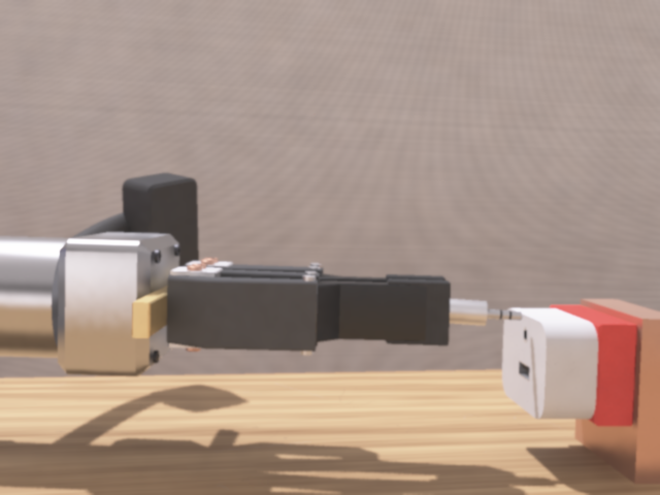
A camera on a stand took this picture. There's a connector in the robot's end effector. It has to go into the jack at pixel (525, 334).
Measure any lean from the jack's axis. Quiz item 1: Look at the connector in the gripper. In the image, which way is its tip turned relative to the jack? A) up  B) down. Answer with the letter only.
B
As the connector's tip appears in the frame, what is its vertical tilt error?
Tip tilted down
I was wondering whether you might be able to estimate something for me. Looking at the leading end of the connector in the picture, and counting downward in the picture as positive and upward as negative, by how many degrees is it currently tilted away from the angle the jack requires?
+4°
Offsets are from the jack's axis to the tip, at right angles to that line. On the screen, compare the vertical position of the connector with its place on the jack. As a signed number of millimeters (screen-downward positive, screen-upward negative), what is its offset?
-7 mm
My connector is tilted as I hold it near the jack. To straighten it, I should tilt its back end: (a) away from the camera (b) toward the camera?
b
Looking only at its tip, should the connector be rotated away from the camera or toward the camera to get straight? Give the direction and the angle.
Away from the camera, 7°
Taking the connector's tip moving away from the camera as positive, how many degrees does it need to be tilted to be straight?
7°
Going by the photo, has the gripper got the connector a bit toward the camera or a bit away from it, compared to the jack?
A bit toward the camera, 5 mm.
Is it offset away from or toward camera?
Toward
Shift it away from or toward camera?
Away
